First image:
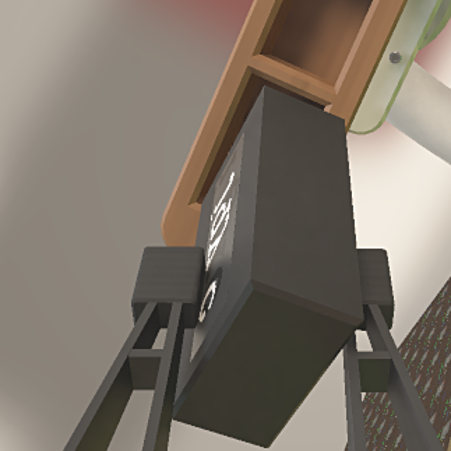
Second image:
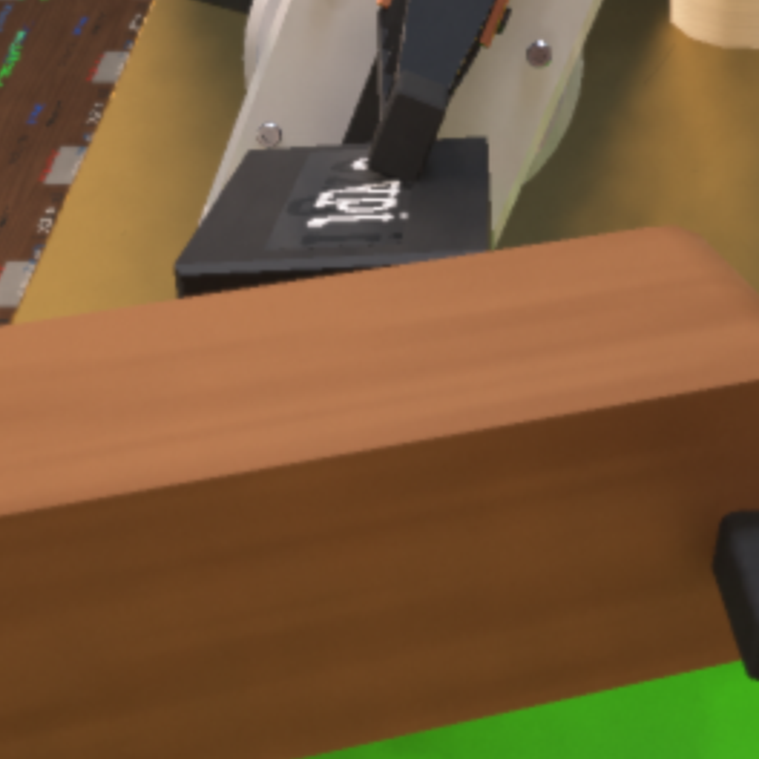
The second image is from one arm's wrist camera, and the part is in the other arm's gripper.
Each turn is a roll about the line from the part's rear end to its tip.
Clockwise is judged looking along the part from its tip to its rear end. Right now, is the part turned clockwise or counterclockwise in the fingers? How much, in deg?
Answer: counterclockwise, 25°
